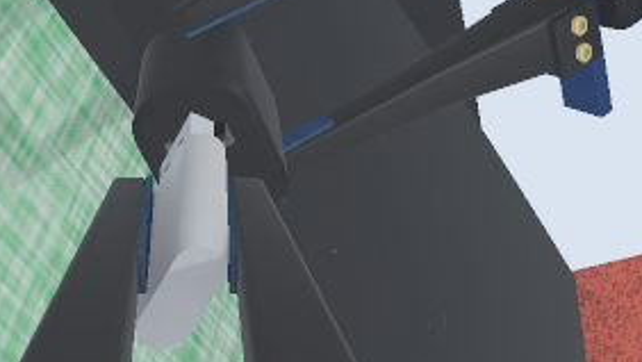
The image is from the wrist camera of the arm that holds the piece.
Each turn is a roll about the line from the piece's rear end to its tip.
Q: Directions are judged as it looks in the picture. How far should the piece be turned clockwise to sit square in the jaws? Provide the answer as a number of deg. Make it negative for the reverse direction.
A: -26
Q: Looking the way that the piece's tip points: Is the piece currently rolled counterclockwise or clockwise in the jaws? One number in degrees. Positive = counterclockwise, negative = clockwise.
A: -26
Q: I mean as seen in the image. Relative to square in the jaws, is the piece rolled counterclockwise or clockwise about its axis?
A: Clockwise
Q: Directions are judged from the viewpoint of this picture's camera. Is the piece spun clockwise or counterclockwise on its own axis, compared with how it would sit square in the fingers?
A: Clockwise
